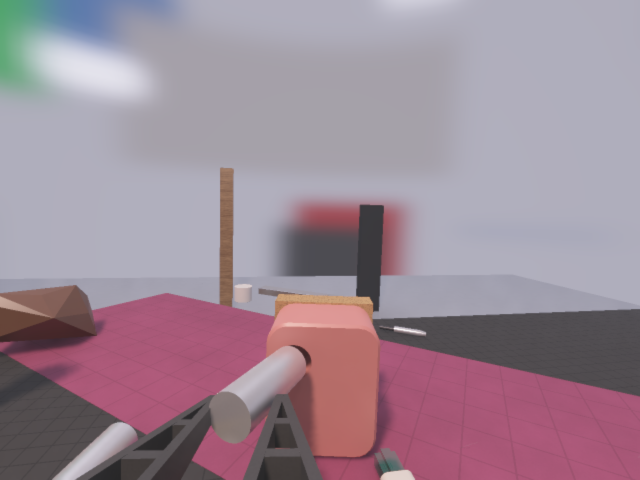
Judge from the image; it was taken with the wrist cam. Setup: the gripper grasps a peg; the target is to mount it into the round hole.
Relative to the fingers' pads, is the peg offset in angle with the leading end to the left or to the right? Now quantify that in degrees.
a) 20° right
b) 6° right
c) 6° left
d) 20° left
a
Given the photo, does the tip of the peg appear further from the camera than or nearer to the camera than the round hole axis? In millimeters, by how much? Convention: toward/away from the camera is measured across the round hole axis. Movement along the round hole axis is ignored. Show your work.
Leading end at (289, 364), round hole at (293, 362)
Gap along the axis ≈ 5.0 mm
Pushed straight in, it lands at (290, 359)
Its miss has a component of 2.5 px nearer to the camera
Scale that way ≈ 1.77 px/mm
Offset = 2.5 / 1.77 = 1.4 mm
Answer: Nearer, 1.4 mm
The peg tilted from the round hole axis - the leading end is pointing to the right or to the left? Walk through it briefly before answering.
Leading end at (289, 364)
50 mm back along its center line: (230, 416)
If it were straight, that would be at (274, 431)
The difference has a component of 47.0 px to the left
At about 2.72 px/mm, that's 47.0 / 2.72 = 17.3 mm
Its rear end leans asin(17.3 / 50) = 20° that way, so its leading end points to the right
Answer: Right
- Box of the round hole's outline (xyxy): [275, 345, 311, 380]
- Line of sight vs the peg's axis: 34°
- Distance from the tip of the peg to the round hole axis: 2.3 mm
